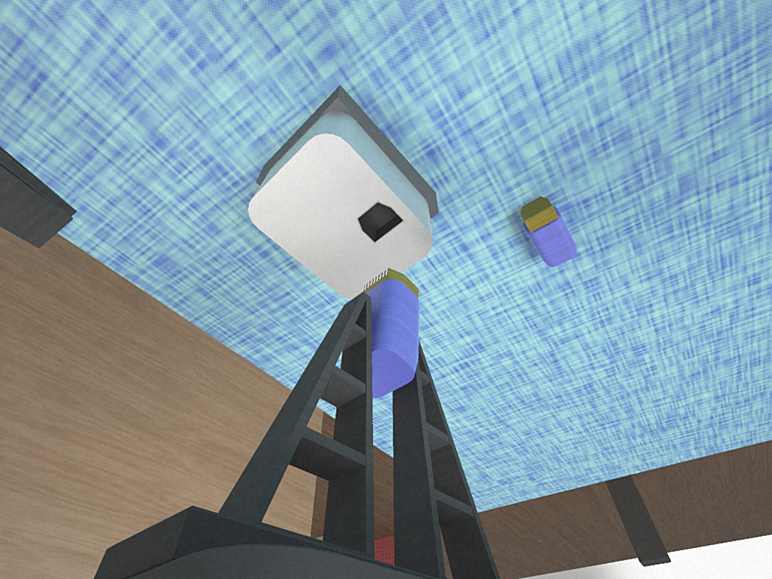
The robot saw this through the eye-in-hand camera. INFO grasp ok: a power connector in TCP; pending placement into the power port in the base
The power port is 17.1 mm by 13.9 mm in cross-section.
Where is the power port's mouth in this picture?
[378, 221]

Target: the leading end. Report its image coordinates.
[389, 288]

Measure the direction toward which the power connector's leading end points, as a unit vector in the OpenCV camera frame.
[0.08, -0.58, 0.81]

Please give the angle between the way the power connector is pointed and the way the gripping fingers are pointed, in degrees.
9 deg

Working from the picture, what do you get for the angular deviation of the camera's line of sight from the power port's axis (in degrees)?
29 deg

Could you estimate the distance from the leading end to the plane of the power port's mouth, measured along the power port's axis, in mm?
43.1 mm

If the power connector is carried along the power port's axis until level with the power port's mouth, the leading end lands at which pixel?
[390, 228]

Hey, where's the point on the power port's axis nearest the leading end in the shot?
[373, 280]

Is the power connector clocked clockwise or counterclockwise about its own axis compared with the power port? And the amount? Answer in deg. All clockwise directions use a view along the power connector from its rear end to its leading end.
0 deg

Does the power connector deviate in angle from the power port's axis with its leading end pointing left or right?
right

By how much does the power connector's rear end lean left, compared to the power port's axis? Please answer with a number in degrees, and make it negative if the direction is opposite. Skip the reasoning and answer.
3

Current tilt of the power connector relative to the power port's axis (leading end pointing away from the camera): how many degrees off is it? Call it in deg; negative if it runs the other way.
4

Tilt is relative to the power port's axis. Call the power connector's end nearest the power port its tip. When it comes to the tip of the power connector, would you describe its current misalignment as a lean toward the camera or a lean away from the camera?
Away

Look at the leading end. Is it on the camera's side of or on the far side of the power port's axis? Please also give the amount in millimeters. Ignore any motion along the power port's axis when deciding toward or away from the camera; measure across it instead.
far side, 3.1 mm

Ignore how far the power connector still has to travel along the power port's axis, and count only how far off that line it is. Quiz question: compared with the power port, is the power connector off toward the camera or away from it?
Away from it
